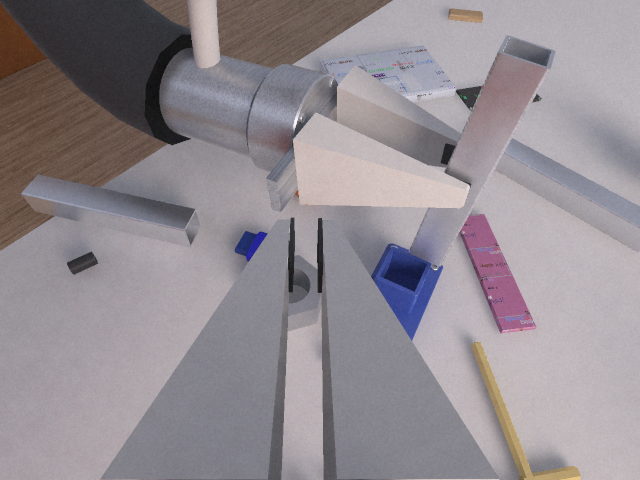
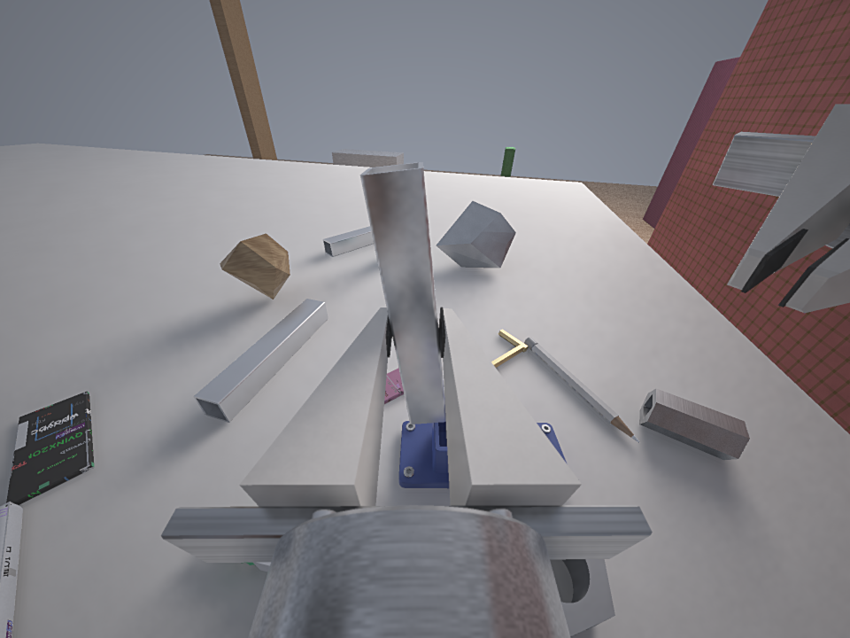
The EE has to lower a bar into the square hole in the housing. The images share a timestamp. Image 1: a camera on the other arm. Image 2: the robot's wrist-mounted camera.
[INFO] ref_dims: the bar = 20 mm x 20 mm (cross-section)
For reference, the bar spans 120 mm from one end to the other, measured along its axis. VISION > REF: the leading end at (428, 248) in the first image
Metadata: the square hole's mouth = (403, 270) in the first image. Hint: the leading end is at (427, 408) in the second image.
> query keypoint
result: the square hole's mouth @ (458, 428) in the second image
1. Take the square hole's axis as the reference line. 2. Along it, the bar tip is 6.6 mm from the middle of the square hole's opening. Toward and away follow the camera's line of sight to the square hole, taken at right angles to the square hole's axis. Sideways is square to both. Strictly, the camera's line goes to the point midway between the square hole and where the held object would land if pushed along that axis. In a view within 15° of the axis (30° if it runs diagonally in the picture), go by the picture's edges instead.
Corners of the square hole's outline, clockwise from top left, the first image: (393, 249), (427, 264), (414, 291), (379, 276)
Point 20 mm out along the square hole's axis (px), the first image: (410, 250)
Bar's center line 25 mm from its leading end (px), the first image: (443, 219)
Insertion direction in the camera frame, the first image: [-0.02, 0.59, 0.80]
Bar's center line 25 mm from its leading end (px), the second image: (423, 375)
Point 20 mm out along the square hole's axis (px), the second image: (461, 405)
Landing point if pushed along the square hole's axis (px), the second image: (427, 415)
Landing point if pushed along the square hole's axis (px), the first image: (426, 255)
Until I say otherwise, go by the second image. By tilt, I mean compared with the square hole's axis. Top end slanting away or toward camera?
away
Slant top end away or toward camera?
toward
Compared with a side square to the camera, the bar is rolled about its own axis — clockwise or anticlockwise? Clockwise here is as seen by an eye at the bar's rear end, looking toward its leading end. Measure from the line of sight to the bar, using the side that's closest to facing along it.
Clockwise
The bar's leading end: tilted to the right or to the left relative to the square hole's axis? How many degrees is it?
Right, 8 degrees
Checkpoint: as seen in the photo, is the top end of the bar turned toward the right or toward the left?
left
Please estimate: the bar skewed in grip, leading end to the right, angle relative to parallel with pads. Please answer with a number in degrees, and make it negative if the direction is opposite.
+7
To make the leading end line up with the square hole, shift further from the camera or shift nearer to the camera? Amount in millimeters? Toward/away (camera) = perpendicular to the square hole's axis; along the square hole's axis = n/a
Nearer, 5.6 mm
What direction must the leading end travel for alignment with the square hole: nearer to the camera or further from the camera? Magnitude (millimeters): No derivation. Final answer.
Nearer, 5.6 mm
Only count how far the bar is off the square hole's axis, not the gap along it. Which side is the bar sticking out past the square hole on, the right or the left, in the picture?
left
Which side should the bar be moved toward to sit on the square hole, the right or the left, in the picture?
right
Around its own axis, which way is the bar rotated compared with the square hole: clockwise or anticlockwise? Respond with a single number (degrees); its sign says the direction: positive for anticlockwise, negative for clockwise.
+1
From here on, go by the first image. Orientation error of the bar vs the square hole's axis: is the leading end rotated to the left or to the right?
Left
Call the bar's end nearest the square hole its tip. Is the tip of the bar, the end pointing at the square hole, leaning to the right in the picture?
No
